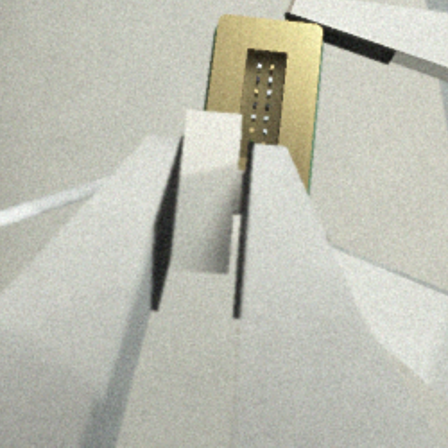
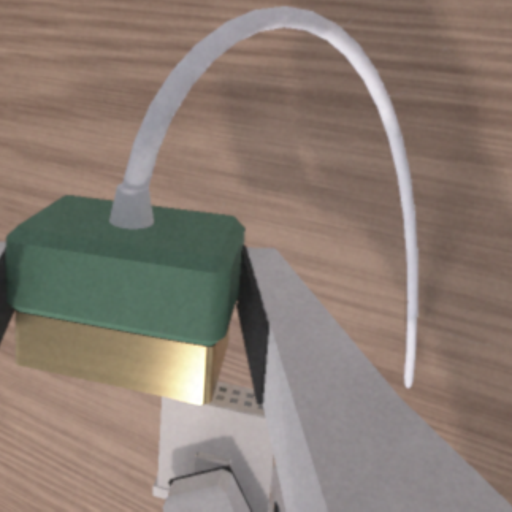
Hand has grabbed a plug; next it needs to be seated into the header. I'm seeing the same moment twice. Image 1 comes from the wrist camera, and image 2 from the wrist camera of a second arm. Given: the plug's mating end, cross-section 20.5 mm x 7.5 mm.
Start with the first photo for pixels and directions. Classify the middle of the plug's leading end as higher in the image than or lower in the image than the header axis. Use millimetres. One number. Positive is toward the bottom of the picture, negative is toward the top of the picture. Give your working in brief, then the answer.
Leading end at (214,188), header at (261,103)
Gap along the axis ≈ 8.8 mm
Pushed straight in, it lands at (217,187)
Its miss has a component of 84.1 px toward the bottom of the picture
Scale that way ≈ 5.38 px/mm
Offset = 84.1 / 5.38 = 15.6 mm
So: 15.6
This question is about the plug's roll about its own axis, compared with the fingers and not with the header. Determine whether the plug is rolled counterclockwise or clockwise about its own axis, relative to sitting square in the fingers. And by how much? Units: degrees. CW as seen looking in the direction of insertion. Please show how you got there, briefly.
Across its leading end, its midline runs from (208,250) to (220,128)
Square in the fingers, that would run from (208,250) to (220,128)
So it's rolled about 0°
So: 0°
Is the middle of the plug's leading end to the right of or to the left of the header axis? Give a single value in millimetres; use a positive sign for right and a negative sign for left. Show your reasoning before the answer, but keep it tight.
Leading end at (214,188), header at (261,103)
Gap along the axis ≈ 8.8 mm
Pushed straight in, it lands at (217,187)
Its miss has a component of 44.1 px left
Scale that way ≈ 5.29 px/mm
Offset = 44.1 / 5.29 = 8.3 mm
So: -8.3
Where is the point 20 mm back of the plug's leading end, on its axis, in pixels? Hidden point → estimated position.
(207,189)
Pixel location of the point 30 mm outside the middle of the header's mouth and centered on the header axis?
(265,80)
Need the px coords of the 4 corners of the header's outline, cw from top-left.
(247,48), (287,52), (276,161), (234,156)
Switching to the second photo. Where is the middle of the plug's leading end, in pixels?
(221,393)
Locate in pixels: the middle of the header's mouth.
(126,350)
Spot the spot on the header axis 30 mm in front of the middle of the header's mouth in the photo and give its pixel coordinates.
(120,498)
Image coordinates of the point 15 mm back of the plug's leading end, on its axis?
(216,465)
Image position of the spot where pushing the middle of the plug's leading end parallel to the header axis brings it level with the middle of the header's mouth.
(224,349)
